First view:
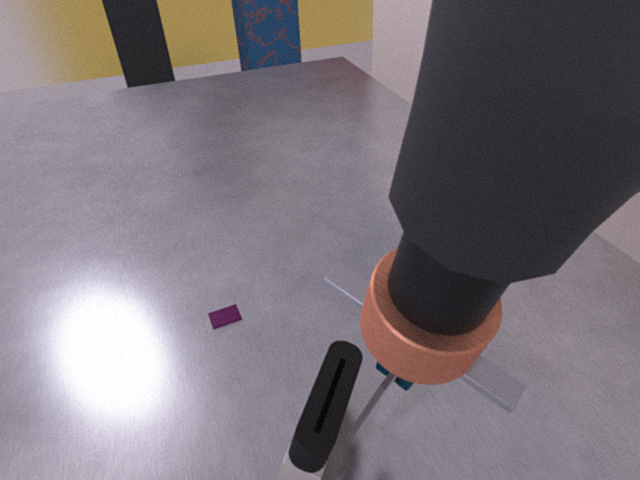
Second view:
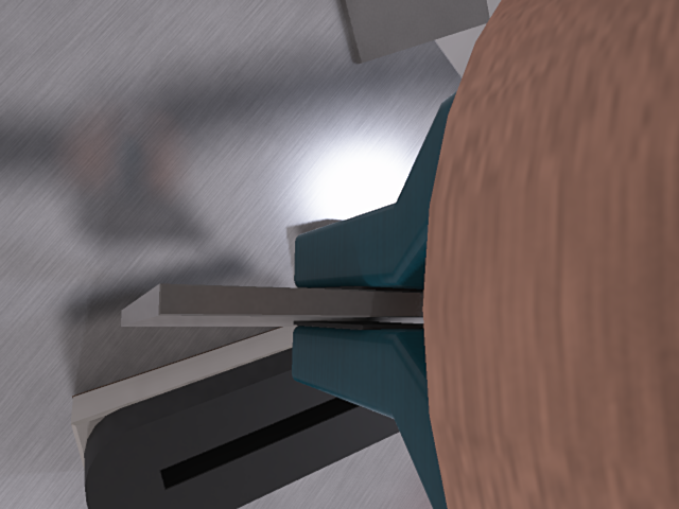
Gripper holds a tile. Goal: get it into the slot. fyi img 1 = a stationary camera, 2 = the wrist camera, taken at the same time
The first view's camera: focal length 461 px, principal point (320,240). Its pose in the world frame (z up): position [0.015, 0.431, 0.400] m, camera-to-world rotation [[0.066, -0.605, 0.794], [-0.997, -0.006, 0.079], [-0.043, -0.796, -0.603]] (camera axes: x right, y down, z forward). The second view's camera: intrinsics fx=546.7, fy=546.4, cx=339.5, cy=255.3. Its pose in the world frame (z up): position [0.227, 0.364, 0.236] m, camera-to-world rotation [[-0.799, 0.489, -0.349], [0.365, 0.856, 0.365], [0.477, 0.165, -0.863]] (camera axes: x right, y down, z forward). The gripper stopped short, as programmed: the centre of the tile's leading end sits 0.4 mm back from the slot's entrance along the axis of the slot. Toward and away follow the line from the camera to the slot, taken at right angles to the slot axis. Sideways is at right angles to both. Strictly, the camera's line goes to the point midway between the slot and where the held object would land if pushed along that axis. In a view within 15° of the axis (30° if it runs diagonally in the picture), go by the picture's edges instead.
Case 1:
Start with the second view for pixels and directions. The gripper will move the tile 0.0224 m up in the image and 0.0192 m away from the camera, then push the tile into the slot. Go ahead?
No. That move goes the wrong way. Tilt the tile's rear end 3° down in the image, pivoting on its leading end. Roll it 18° counterclockwise, as seen from its rear end. Shift the tile 0.0224 m down in the image and 0.0192 m away from the camera. Then push it straight in.
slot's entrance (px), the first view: (331,392)
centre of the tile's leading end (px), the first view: (370,407)
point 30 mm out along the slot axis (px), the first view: (340,369)
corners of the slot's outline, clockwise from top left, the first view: (341,357), (346,359), (319,434), (313,431)
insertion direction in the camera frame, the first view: [-0.19, 0.73, 0.66]
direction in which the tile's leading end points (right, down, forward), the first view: [-0.24, 0.70, 0.67]
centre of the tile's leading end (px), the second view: (253,319)
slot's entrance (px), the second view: (286,427)
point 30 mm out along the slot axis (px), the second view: (335,456)
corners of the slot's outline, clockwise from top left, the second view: (160,470), (386,376), (390,392), (165,489)
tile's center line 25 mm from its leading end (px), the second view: (286,315)
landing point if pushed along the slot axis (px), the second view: (252,319)
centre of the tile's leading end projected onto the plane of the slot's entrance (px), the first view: (370,408)
